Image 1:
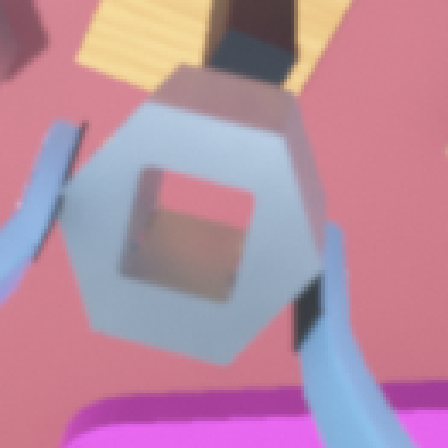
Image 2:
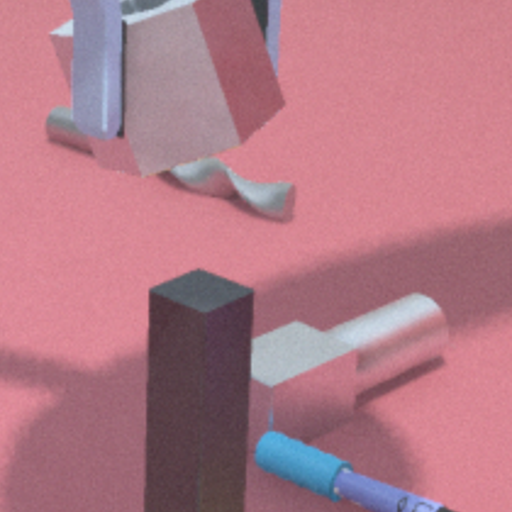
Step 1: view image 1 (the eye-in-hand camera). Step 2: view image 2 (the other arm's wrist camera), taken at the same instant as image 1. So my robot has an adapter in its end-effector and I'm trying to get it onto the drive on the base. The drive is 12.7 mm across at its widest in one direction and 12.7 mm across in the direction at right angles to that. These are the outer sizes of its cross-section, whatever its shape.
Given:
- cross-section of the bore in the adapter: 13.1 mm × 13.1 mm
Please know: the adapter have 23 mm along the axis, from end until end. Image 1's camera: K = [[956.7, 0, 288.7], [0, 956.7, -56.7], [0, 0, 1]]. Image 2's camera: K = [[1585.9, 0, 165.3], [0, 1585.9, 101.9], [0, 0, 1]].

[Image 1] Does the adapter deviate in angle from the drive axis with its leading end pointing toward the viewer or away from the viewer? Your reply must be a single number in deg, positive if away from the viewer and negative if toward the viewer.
20.0
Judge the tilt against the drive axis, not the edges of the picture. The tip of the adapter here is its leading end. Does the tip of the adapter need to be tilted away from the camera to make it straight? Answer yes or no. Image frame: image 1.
no
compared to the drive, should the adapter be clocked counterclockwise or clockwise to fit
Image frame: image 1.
clockwise
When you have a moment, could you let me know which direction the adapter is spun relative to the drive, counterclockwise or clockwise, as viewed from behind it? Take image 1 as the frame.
Counterclockwise
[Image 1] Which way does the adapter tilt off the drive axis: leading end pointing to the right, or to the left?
right
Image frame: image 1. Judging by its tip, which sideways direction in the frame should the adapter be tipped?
Left
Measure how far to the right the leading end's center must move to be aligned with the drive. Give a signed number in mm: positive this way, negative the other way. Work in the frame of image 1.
3.4
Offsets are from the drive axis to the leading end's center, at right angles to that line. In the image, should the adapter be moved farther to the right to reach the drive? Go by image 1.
Yes
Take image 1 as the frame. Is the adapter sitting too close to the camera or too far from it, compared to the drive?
Too close
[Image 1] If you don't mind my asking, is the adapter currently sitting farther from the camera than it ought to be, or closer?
closer
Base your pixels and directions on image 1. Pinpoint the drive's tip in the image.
(247, 73)
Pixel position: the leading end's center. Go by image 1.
(214, 171)
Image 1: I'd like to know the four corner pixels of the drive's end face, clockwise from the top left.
(227, 26), (300, 56), (266, 117), (195, 88)
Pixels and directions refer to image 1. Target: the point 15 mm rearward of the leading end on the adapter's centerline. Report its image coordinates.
(197, 210)
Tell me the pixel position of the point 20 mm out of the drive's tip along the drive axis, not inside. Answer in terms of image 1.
(242, 149)
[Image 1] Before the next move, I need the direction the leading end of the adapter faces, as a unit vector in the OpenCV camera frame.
[0.06, -0.07, 1.00]
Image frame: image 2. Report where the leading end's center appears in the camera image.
(192, 137)
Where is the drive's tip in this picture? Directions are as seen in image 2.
(201, 289)
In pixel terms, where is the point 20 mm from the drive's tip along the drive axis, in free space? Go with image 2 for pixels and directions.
(205, 173)
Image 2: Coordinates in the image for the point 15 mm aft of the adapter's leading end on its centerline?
(160, 48)
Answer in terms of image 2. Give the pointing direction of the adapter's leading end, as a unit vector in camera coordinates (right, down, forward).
[0.33, 0.91, 0.24]
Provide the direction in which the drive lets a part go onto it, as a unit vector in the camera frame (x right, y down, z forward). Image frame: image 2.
[-0.02, 0.95, 0.30]
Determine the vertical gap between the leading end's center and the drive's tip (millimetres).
26.9
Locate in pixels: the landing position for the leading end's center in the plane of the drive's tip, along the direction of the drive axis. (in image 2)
(187, 296)
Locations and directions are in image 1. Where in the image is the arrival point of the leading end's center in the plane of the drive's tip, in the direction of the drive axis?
(226, 65)
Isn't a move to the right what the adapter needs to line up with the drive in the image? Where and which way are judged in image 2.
Yes
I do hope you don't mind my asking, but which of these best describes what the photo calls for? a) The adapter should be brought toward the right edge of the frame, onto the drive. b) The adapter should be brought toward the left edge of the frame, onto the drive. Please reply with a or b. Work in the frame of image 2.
a
